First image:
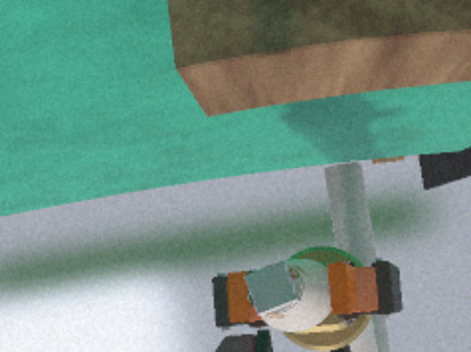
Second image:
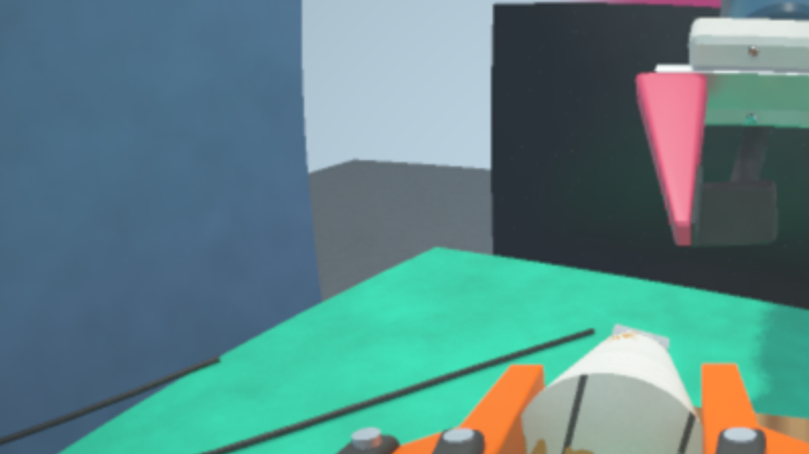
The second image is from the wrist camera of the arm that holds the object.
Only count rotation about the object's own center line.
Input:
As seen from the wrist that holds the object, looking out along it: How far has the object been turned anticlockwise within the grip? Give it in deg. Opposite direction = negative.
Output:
-16
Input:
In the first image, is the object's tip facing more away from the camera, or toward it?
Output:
Toward
